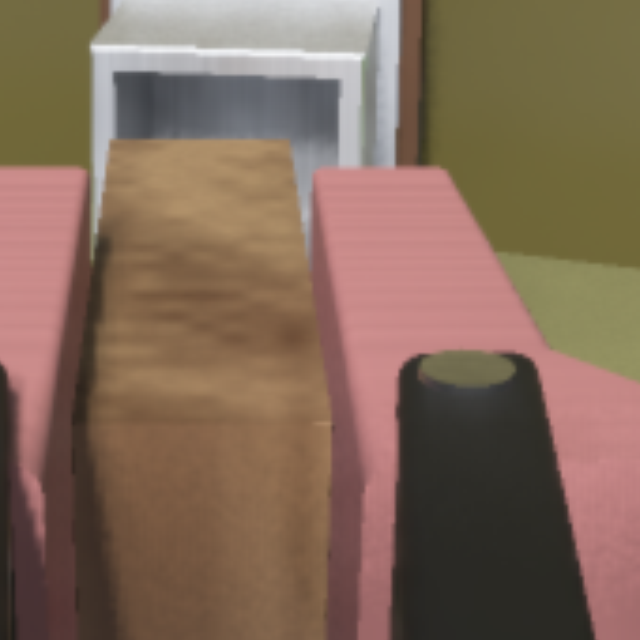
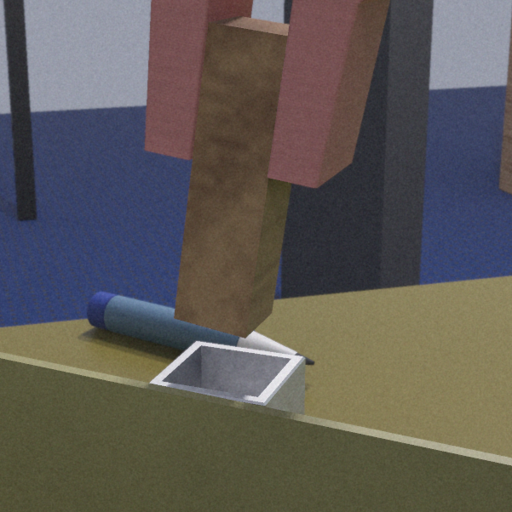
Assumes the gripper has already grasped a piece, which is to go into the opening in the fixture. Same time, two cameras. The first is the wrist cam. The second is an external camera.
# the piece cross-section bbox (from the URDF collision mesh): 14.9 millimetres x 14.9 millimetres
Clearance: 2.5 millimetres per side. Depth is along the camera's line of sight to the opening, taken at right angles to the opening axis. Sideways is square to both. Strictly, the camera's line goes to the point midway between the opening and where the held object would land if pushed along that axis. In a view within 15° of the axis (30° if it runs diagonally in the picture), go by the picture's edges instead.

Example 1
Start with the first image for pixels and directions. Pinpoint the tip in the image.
x=199, y=224

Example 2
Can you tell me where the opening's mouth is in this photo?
x=225, y=183

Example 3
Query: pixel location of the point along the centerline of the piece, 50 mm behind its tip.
x=201, y=489

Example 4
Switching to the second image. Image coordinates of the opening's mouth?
x=227, y=369

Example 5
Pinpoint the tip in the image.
x=223, y=315

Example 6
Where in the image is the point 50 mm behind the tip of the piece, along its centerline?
x=257, y=61

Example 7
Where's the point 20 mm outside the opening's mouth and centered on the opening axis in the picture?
x=227, y=274

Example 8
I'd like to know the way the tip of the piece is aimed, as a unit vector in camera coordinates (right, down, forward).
[-0.11, 0.93, 0.34]

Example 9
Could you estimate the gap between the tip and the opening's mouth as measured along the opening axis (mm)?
11.3 mm

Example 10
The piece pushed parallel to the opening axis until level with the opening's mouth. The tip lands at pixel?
x=224, y=369

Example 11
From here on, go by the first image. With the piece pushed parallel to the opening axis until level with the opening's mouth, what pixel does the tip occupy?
x=216, y=183

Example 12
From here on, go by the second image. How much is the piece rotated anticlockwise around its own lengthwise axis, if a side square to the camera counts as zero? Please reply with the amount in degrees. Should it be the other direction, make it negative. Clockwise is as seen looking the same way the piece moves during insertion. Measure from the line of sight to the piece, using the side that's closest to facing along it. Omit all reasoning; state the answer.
-18.9

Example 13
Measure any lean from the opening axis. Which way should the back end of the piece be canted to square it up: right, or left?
It should be canted left.

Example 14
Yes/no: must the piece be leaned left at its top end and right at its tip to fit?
yes

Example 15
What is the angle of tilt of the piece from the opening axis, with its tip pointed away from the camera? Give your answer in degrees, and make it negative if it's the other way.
2.6

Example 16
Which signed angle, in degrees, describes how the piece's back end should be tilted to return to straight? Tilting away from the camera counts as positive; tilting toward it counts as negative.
+2.6°

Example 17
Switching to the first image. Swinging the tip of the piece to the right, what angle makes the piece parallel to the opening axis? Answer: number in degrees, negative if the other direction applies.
7.2

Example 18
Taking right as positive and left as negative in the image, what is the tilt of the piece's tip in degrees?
-7.2°
